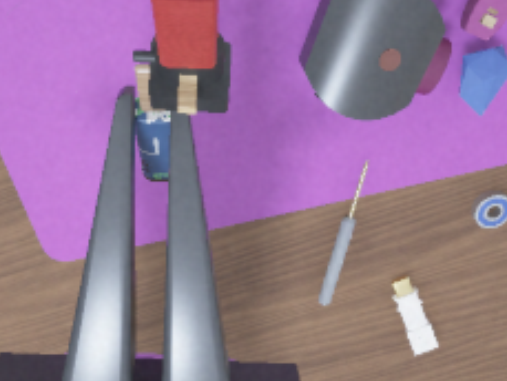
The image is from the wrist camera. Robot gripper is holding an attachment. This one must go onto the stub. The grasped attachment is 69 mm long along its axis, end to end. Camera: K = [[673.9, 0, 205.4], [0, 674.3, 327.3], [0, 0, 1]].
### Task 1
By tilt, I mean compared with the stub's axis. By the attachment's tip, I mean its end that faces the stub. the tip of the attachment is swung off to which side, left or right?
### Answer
right

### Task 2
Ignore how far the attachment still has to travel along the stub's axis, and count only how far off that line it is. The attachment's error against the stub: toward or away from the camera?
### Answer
Toward

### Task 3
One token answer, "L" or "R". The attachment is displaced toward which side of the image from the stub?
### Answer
R
